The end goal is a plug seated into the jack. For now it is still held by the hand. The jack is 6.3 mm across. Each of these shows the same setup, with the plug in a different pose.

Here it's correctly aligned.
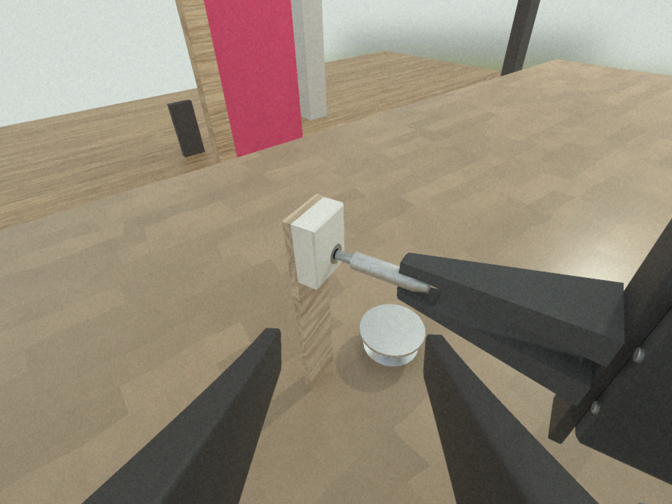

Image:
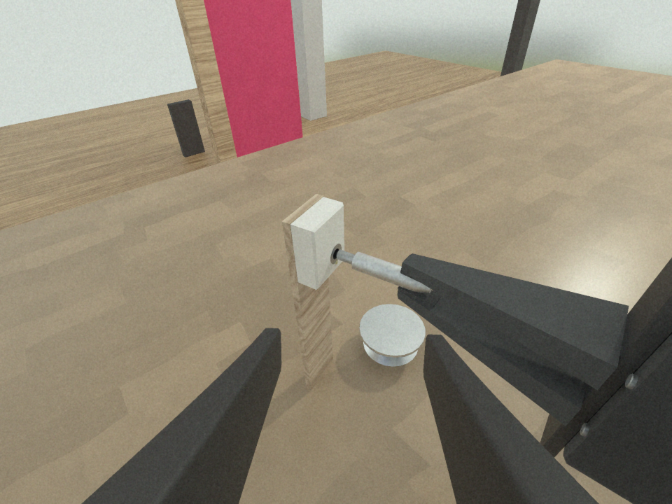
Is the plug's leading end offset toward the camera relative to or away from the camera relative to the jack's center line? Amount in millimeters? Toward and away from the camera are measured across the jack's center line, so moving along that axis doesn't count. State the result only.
0 mm

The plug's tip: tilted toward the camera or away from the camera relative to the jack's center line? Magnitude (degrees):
1° toward

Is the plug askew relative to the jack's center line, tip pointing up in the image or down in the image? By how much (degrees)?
0°

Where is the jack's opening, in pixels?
(336, 253)

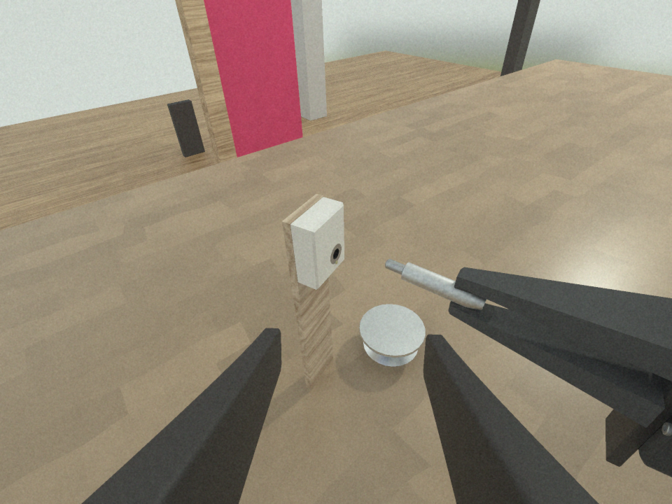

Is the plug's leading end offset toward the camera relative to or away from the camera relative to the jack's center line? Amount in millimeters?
10 mm away

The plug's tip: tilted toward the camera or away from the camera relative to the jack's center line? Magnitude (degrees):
1° away

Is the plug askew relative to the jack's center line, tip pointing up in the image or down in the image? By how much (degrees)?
4° up

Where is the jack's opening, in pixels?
(336, 253)

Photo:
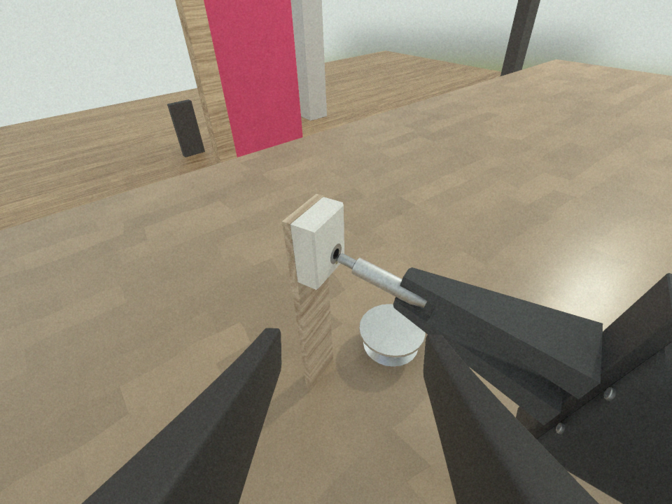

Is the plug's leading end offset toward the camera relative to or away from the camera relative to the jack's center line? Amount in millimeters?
4 mm away

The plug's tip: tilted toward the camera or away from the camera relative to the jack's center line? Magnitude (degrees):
7° toward

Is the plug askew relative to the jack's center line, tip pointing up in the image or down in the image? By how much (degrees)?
7° up

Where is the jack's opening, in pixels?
(336, 253)
